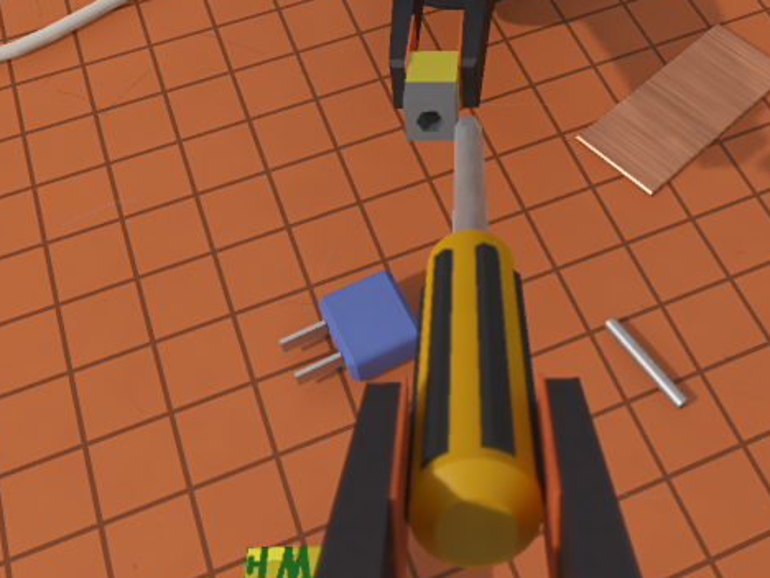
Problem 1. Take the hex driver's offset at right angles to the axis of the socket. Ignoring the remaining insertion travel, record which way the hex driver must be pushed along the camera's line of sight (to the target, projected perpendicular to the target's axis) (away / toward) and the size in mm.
Away, 1 mm
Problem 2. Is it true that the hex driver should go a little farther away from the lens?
Yes
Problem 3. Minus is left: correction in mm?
-10 mm
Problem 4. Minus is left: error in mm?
10 mm
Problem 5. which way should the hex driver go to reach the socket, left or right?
left
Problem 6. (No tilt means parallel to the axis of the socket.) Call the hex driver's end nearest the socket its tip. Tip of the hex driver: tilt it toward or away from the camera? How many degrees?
Toward, 19.9°
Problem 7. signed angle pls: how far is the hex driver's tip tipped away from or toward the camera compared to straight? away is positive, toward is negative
+19.9°
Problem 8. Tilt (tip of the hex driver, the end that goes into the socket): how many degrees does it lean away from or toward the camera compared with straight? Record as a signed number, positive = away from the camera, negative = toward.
19.9°
